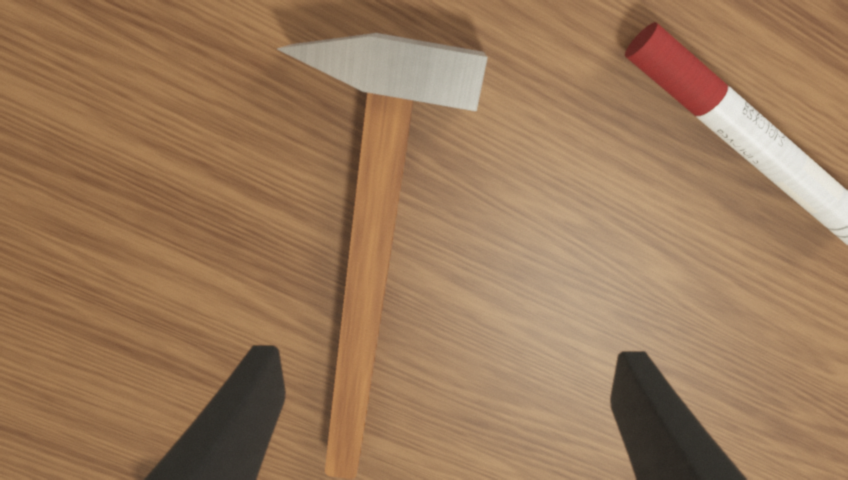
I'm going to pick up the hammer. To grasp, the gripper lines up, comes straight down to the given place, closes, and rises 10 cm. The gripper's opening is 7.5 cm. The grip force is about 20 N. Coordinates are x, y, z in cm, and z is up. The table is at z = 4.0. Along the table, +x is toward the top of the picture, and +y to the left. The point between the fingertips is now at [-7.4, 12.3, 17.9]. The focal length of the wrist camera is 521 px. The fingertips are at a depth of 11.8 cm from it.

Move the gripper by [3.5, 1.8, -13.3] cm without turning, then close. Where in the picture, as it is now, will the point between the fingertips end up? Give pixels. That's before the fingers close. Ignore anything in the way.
[407, 107]

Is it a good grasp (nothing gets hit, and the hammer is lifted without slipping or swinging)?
Yes.
